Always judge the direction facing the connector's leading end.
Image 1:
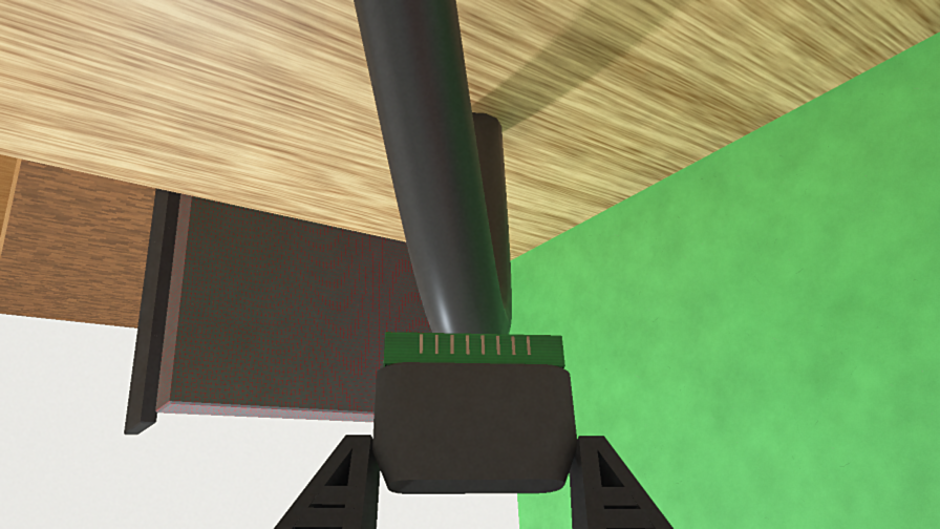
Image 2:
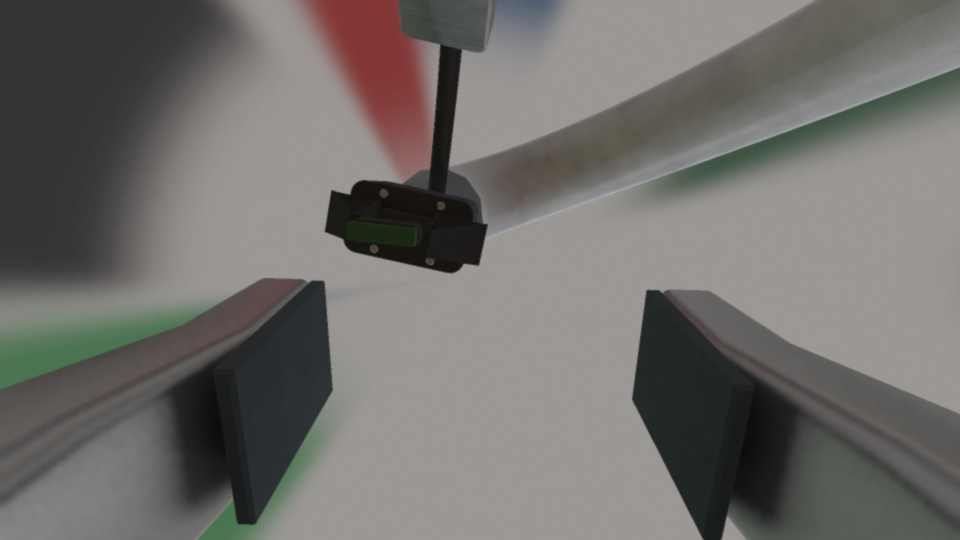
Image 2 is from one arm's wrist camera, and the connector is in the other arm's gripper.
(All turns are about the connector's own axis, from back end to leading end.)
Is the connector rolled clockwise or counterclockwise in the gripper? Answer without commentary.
counterclockwise
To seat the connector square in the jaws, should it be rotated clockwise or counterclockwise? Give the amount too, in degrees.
6° clockwise
